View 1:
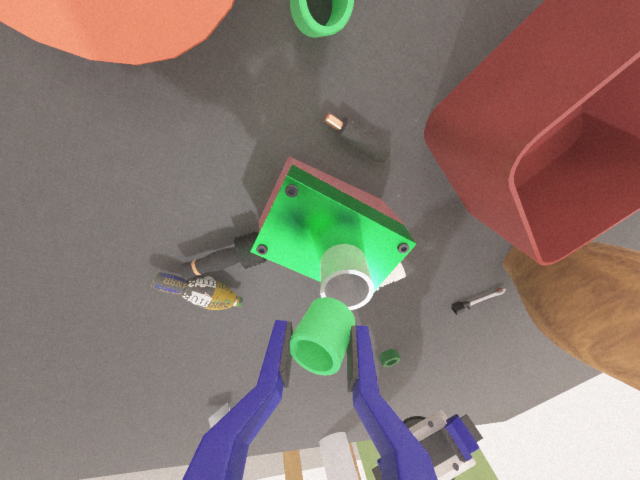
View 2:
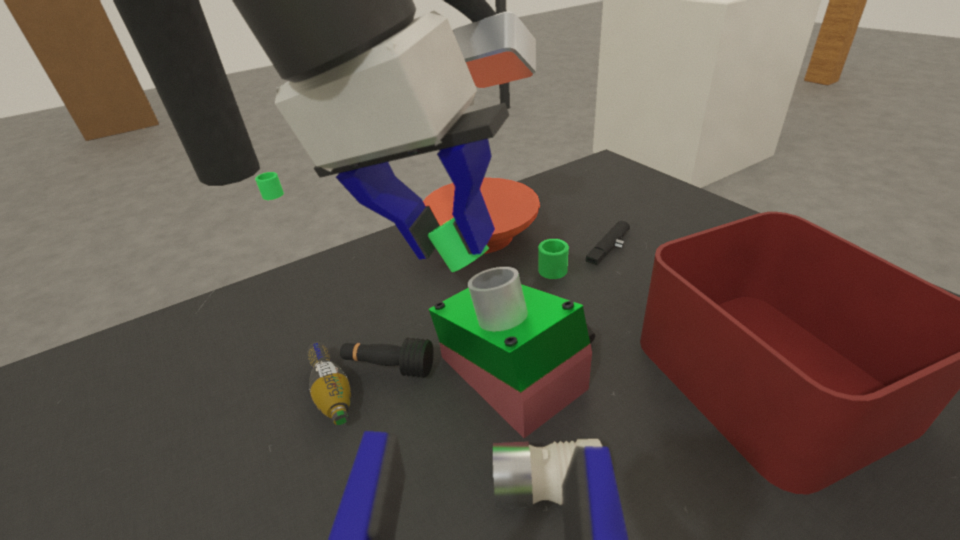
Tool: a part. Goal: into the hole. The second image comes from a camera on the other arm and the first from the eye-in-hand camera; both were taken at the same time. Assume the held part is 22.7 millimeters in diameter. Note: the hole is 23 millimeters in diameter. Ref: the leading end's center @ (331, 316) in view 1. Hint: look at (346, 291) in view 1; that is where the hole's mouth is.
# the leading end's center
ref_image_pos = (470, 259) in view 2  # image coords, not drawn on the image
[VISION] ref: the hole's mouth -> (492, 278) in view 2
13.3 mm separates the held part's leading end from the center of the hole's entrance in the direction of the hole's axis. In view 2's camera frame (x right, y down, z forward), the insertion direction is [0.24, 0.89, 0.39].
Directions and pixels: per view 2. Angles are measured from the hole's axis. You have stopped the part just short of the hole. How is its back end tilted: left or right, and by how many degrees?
Left, 17.5°
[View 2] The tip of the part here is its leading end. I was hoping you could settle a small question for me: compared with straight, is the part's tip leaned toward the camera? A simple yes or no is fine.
Yes
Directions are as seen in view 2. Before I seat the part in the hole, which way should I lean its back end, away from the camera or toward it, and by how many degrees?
Toward the camera, by 13.4 degrees.
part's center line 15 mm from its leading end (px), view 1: (319, 341)
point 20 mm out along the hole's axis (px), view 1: (350, 322)
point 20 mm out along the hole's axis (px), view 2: (483, 243)
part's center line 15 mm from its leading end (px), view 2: (454, 235)
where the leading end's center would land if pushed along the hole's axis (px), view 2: (476, 282)
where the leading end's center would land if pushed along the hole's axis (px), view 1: (330, 296)
